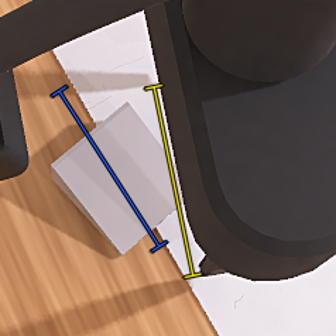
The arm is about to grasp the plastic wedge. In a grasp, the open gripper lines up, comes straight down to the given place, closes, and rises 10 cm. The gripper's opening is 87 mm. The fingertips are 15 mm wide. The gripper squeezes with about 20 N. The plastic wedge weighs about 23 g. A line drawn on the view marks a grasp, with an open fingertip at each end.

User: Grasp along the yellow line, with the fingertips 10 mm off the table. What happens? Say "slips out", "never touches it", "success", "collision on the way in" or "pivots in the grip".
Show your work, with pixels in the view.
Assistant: Open fingertips: [154, 87] and [192, 275]
Way in: clear.
The fingers overlap it by 6 mm from their tips.
They meet a corner or a slope.
That's too steep for friction to hold.
Answer: slips out
